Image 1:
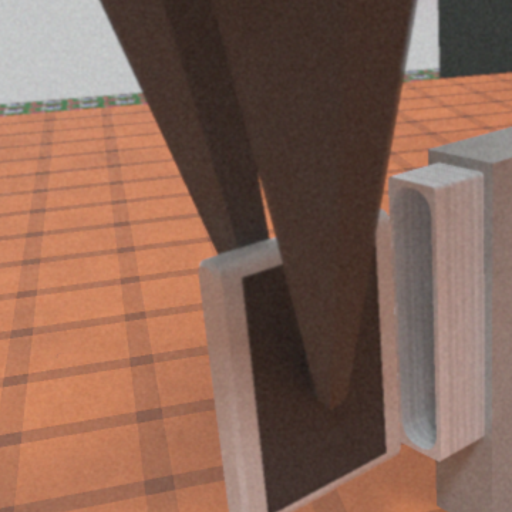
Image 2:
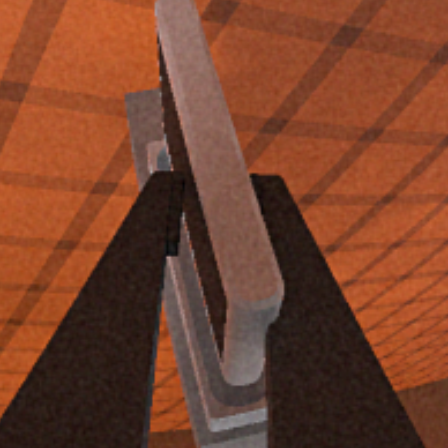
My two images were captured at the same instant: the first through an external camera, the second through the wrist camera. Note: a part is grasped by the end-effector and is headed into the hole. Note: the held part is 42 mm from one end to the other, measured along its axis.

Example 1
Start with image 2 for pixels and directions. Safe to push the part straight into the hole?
Yes. It's lined up and straight, so guide it straight in.
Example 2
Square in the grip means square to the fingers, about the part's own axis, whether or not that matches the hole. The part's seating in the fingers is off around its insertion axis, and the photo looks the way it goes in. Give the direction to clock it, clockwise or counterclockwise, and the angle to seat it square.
clockwise, 15°
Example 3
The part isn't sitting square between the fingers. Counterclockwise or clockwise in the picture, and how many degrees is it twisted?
Counterclockwise, 15°
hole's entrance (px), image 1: [415, 324]
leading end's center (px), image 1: [387, 336]
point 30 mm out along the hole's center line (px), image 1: [309, 370]
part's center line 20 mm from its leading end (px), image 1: [315, 367]
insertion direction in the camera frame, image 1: [0.71, -0.29, 0.64]
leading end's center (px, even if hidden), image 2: [207, 247]
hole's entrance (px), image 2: [207, 263]
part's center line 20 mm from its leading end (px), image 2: [208, 197]
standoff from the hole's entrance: 8.6 mm
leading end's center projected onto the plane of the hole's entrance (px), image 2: [207, 264]
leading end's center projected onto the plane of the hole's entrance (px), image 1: [415, 323]
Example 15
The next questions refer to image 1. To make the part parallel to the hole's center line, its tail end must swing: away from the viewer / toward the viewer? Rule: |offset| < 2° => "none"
none
